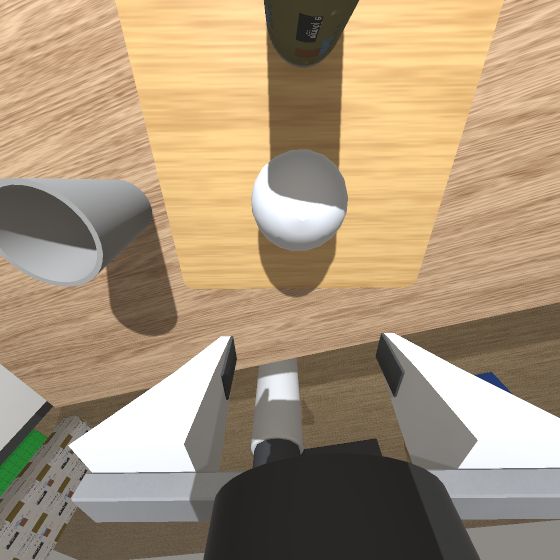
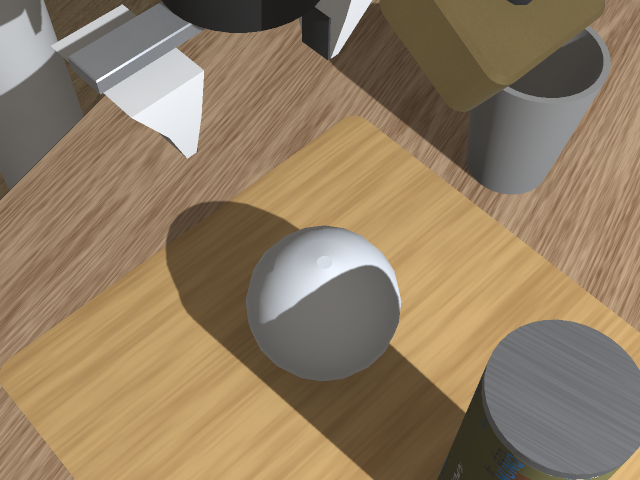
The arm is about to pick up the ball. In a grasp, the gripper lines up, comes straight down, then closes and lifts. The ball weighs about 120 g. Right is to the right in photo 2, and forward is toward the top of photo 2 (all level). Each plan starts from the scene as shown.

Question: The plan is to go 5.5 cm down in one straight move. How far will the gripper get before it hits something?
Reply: All the way

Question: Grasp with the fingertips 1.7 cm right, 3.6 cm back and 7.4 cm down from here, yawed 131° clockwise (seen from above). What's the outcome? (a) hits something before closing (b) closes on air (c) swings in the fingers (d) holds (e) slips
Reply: e
